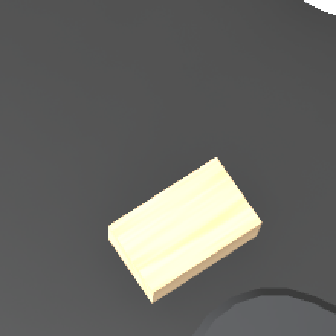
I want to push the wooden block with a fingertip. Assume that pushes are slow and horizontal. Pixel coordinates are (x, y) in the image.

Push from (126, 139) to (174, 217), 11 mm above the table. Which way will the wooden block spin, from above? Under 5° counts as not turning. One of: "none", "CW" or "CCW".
none
